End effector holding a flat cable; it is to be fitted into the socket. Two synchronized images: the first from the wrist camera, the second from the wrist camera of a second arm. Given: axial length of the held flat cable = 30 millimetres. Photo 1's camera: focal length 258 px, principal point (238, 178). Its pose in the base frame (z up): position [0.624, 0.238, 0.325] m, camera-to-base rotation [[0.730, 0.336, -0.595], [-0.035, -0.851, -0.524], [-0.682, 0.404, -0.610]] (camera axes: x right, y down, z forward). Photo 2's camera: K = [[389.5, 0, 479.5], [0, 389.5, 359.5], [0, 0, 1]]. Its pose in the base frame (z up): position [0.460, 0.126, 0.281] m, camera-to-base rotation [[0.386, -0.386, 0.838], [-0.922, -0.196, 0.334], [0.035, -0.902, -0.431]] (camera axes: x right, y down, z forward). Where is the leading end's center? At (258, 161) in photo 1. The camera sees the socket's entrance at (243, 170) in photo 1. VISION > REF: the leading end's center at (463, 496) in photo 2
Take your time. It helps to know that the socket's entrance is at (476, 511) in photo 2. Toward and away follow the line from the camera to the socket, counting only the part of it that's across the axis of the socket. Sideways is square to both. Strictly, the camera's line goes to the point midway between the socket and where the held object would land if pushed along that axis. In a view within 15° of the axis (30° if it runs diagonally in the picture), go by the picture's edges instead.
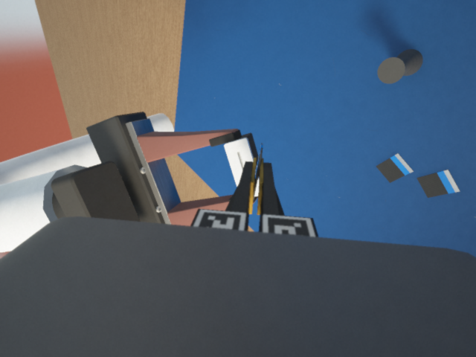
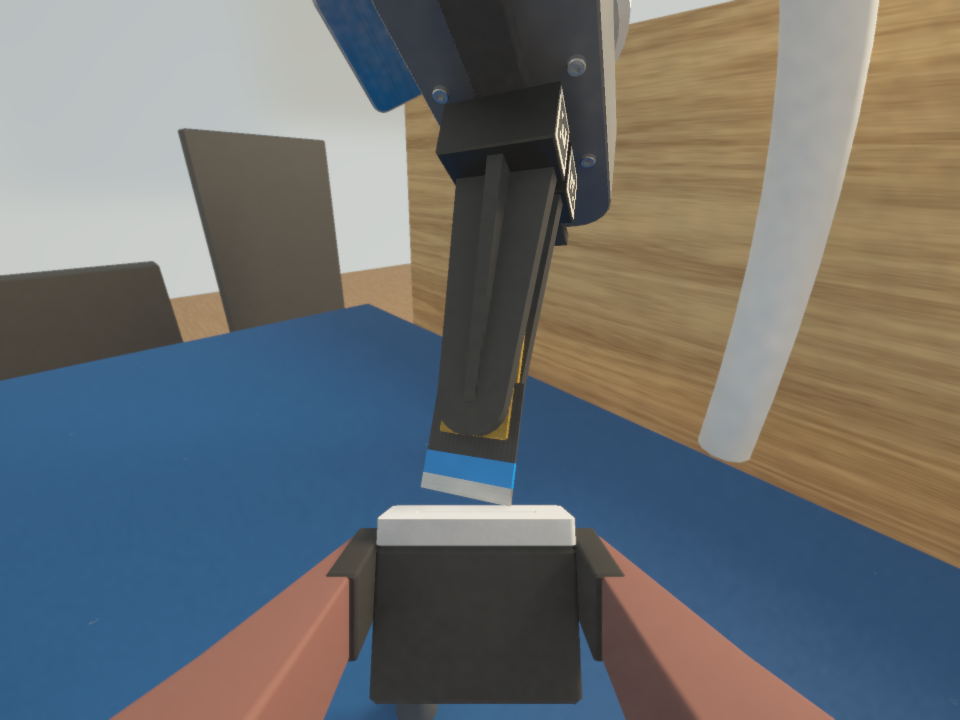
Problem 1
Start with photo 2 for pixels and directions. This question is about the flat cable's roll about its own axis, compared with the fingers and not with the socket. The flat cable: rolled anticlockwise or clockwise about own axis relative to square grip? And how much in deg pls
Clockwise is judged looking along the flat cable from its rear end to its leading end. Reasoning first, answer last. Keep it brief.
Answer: Across its leading end, its midline runs from (421, 487) to (510, 506)
Square in the fingers, that would run from (419, 487) to (512, 505)
So it's rolled about 7° clockwise
Answer: Clockwise, 7°
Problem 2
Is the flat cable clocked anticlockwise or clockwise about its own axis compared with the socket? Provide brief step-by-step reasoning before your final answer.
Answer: Across its leading end, its midline runs from (421, 487) to (510, 506)
Matched to the socket, that would run from (413, 488) to (513, 503)
So it's rolled about 27° clockwise
Answer: Clockwise
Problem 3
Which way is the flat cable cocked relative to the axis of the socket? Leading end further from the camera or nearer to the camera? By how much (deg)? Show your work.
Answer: If it were straight, the flat cable would be seen about 82° from end-on
It's seen about 83° from end-on
Its rear end leans 83 - 82 = 1° further from the camera, so its leading end points nearer to the camera
Answer: Nearer, 1°
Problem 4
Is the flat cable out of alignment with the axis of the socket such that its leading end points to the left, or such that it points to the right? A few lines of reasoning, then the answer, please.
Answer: Leading end at (463, 496)
10 mm back along its center line: (469, 456)
If it were straight, that would be at (463, 455)
The difference has a component of 5.5 px to the right
At about 3.85 px/mm, that's 5.5 / 3.85 = 1.4 mm
Its rear end leans asin(1.4 / 10) = 8° that way, so its leading end points to the left
Answer: Left
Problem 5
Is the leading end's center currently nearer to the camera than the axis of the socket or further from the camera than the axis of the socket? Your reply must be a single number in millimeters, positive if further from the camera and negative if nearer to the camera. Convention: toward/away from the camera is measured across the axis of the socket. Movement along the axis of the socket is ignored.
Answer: +11.7
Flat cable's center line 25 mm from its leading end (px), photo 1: (257, 176)
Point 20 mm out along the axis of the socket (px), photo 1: (239, 178)
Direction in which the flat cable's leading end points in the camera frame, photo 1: [0.10, -0.41, 0.91]
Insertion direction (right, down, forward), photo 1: [0.16, -0.29, 0.94]
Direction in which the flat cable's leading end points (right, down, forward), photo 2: [-0.14, 0.97, -0.21]
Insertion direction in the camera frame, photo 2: [0.00, 0.98, -0.19]
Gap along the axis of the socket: 1.7 mm
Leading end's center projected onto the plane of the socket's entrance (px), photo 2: (463, 503)
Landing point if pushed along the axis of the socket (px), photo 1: (258, 161)
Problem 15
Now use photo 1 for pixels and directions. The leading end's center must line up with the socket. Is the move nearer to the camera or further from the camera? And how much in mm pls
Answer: Further, 10.2 mm
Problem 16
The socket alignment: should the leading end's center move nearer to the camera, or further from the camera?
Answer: Further
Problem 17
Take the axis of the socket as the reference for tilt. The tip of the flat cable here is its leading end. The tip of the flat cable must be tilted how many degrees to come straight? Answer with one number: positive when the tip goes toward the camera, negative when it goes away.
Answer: -5°
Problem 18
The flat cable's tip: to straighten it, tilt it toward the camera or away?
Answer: Away, by 5°.
